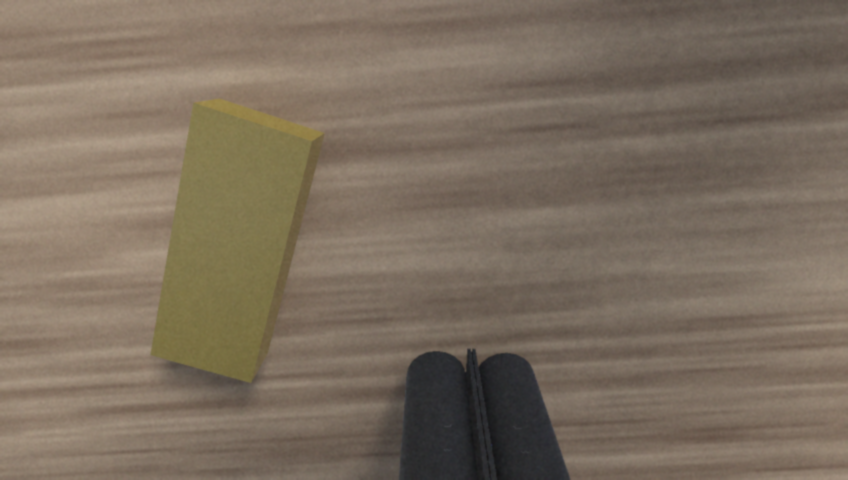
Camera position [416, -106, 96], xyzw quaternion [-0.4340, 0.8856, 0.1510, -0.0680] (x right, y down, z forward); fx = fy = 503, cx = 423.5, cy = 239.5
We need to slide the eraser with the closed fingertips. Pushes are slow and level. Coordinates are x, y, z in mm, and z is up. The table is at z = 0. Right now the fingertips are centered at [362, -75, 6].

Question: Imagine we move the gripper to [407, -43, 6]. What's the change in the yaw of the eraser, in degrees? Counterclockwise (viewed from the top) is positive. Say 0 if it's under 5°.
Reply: -45

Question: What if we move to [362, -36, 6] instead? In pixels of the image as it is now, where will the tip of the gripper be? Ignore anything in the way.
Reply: [327, 468]
